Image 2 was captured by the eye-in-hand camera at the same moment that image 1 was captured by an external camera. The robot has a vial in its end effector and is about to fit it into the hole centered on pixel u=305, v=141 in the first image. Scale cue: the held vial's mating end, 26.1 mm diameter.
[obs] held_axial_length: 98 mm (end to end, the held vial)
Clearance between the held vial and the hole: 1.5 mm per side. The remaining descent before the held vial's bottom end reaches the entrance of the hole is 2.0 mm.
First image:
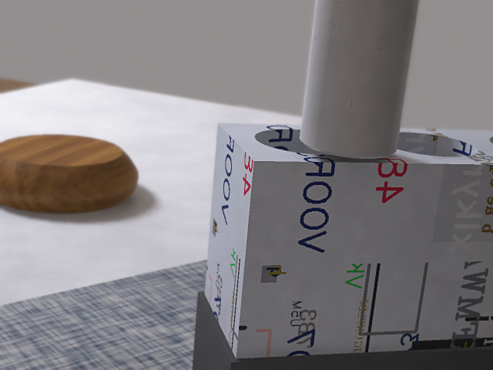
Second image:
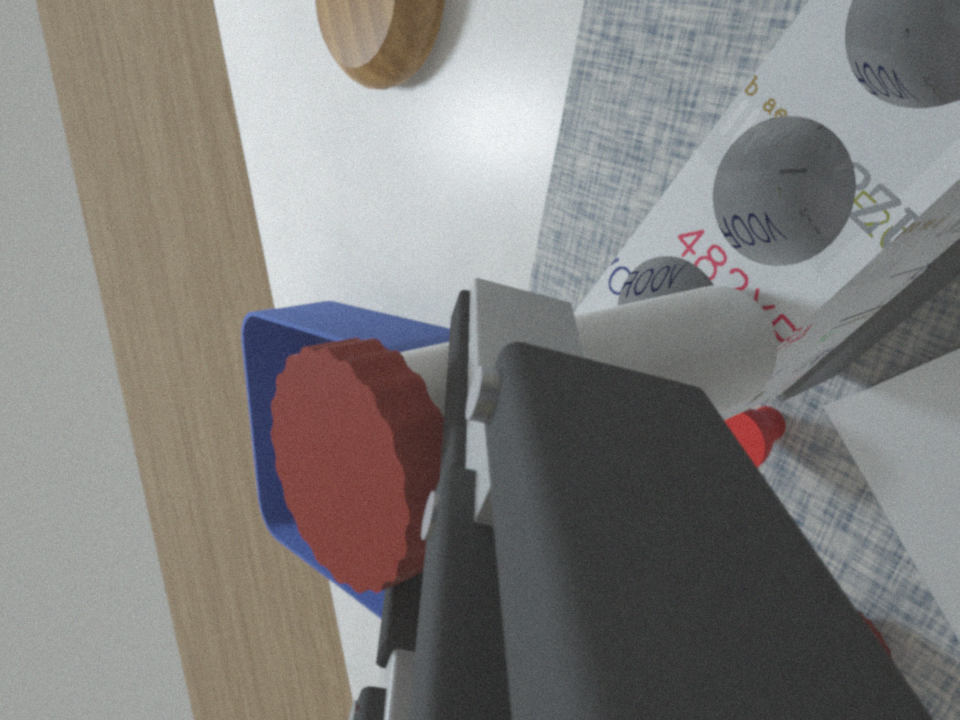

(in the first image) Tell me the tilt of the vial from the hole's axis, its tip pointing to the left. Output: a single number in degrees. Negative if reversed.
1
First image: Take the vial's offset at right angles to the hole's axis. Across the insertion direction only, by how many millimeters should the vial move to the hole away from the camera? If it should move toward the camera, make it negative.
+10.3 mm
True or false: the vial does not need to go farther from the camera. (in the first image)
False
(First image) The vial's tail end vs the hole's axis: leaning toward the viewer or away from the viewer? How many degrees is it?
0°
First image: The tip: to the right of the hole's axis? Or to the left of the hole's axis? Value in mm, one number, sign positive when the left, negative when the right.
-11.5
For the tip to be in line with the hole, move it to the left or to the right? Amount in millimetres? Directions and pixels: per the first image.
Left, 11.5 mm
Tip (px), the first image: (347, 147)
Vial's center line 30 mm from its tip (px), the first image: (362, 34)
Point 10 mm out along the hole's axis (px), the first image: (309, 106)
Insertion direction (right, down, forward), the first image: [-0.08, 0.95, 0.29]
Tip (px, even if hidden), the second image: (720, 344)
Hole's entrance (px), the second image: (667, 318)
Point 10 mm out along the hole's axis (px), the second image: (642, 325)
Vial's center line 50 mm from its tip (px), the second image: (571, 393)
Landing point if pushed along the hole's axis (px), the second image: (725, 343)
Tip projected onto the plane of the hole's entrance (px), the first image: (346, 154)
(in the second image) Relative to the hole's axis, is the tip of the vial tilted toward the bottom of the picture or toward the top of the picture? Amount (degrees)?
0°
